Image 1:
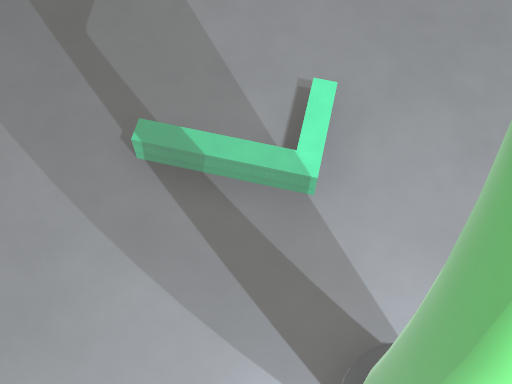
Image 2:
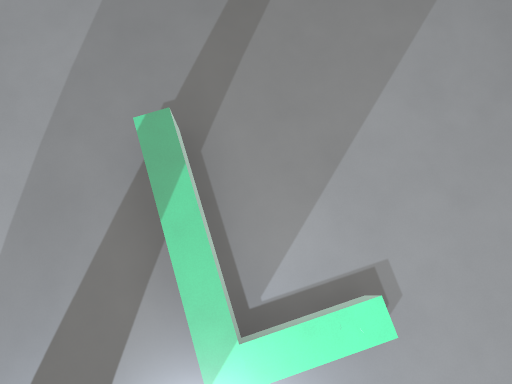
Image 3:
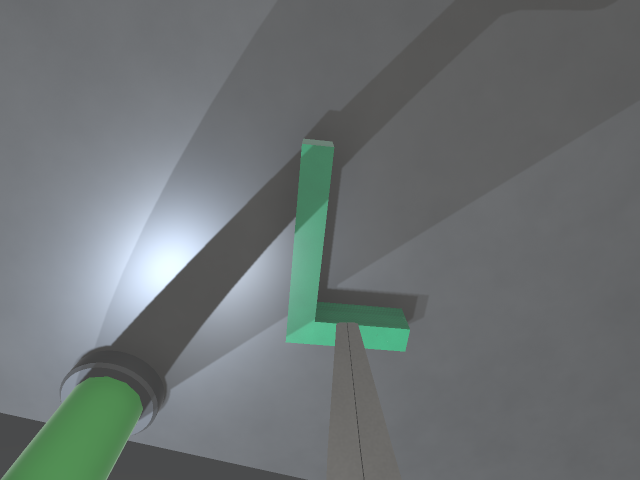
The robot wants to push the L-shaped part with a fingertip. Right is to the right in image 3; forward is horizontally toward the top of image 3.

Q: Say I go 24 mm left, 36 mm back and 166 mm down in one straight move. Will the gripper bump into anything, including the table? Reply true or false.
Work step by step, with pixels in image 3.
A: Path of the gripper's tip: (346, 329) to (297, 244)
Height above the table: 189 mm to 24 mm
After 162 mm, a finger hits the L-shaped part at (299, 250).
Answer: true
